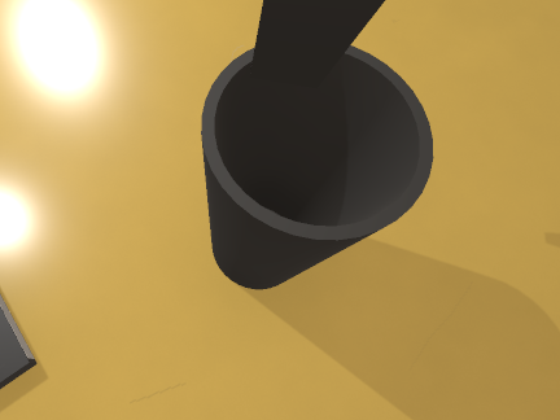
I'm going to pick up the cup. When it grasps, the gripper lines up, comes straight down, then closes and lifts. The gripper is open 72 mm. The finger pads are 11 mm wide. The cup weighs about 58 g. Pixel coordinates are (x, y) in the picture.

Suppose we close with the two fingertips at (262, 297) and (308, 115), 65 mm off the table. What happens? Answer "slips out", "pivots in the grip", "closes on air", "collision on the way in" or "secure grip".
secure grip
